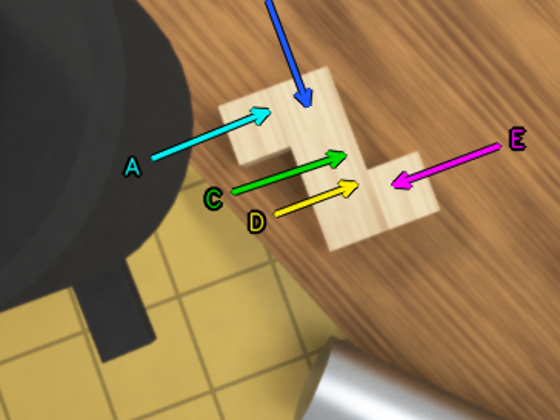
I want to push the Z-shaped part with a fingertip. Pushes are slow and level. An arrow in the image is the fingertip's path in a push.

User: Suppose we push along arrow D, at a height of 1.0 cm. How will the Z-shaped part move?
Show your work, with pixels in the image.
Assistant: The push goes from (276, 214) to (354, 184).
In the image, it goes mostly right.
The center of mass is at (328, 159).
The push's line passes below the center of mass.
Pushing right, below the center of mass, turns it counterclockwise.
Answer: It slides, and turns counterclockwise by about 20° (seen from above).
